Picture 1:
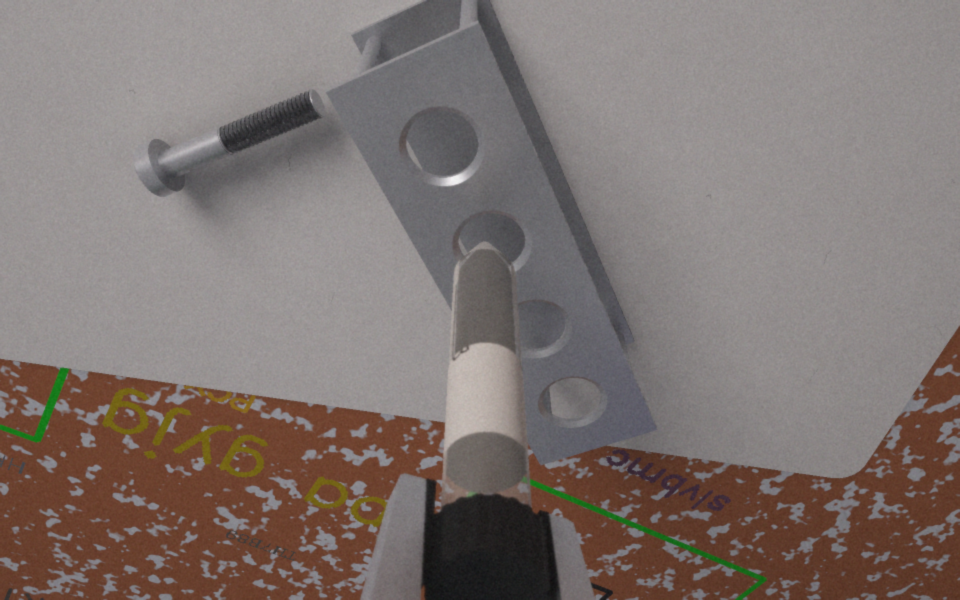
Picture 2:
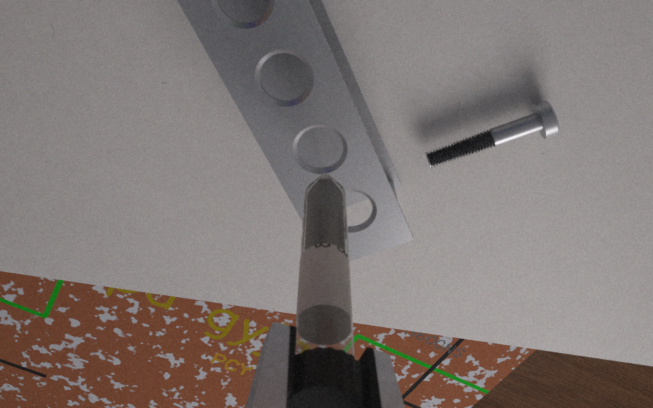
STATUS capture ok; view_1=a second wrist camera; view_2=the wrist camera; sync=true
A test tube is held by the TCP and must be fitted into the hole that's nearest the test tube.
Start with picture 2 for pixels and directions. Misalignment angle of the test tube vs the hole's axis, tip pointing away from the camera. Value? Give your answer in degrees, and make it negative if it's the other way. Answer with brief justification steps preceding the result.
If it were straight, the test tube would be seen about 29° from end-on
It's seen about 31° from end-on
Its rear end leans 31 - 29 = 2° away from the camera, so its tip points toward the camera
Answer: -2
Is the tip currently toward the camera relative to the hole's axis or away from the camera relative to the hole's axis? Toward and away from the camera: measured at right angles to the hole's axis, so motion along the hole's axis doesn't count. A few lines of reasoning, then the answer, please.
Picture 2: tip at [325, 177], hole at [320, 150]
Picture 1: tip at [484, 247], hole at [492, 245]
Let g be the gap along the axis, d the offset away from picture 2's camera, and s the offset to the right in picture 2
s ≈ 2.5 mm
In picture 2 it looks 11.4 mm out along the axis: 0.45 g + 0.9 d - 0.01 s = 11.4
In picture 1 it looks 0.7 mm out along the axis: 0.52 g - 0.85 d - 0.04 s = 0.7
Solving: g = 12.3 mm, d = 6.6 mm
Answer: Away
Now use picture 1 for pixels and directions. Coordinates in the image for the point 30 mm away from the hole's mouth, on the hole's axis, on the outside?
[493, 303]
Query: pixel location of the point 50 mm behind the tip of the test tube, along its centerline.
[485, 356]
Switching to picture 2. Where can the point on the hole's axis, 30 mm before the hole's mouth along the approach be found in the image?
[319, 184]
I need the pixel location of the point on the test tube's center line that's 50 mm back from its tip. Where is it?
[324, 251]
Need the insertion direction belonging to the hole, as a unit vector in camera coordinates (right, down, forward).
[0.00, -0.52, 0.85]
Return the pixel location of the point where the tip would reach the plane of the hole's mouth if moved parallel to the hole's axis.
[325, 163]
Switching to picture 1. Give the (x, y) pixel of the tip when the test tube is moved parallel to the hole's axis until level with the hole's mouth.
[484, 226]
